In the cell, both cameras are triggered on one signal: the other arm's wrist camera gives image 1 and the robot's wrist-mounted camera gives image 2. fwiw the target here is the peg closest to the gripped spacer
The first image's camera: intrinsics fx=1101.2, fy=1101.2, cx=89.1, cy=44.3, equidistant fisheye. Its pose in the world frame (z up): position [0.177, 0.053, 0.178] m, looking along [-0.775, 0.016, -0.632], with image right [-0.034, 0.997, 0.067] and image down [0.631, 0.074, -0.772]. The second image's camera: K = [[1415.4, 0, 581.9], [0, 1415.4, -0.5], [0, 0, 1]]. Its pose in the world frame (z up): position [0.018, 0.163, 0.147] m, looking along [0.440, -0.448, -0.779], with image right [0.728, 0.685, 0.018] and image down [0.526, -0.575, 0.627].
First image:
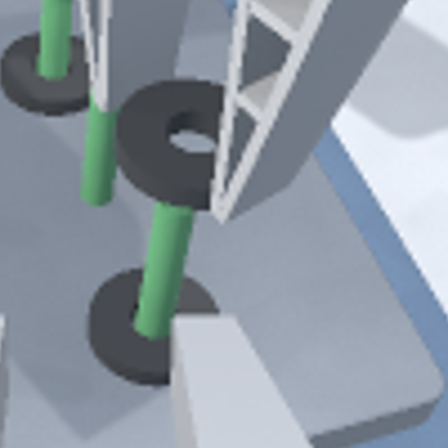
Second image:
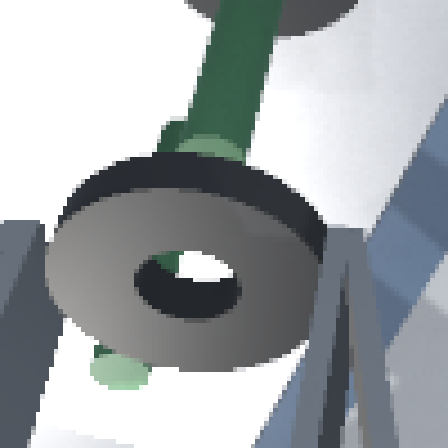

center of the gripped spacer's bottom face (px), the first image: (191, 152)
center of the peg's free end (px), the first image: (177, 198)
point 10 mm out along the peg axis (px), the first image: (185, 153)
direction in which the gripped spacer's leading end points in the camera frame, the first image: [-0.07, 0.78, 0.63]
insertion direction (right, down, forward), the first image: [-0.07, 0.77, 0.63]
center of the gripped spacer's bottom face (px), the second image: (198, 246)
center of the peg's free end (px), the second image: (210, 161)
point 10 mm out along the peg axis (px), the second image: (189, 242)
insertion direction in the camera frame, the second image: [-0.02, -0.63, 0.78]
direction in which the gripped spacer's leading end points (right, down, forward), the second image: [-0.01, -0.62, 0.78]
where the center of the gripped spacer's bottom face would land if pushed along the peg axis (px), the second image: (220, 159)
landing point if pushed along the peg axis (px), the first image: (182, 201)
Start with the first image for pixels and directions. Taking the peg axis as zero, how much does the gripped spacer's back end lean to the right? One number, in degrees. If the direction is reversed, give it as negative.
0.1
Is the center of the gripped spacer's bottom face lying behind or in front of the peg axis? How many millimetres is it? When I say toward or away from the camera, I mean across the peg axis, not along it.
in front, 0.4 mm
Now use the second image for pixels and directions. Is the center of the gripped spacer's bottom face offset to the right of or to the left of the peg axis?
right
